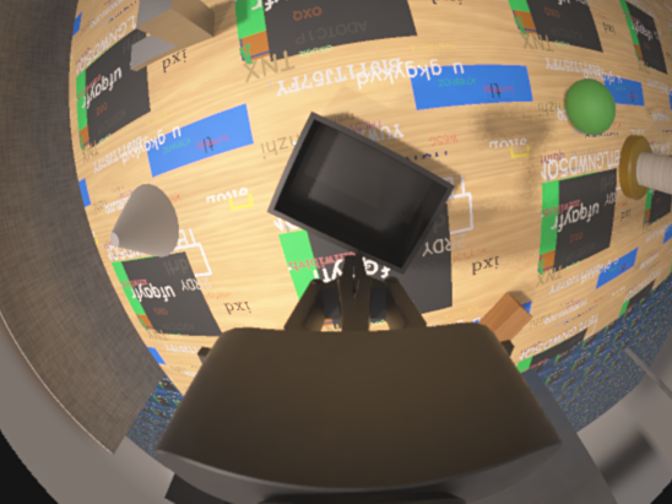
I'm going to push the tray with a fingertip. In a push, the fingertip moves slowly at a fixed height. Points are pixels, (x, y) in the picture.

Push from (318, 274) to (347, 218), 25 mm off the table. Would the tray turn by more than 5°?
No
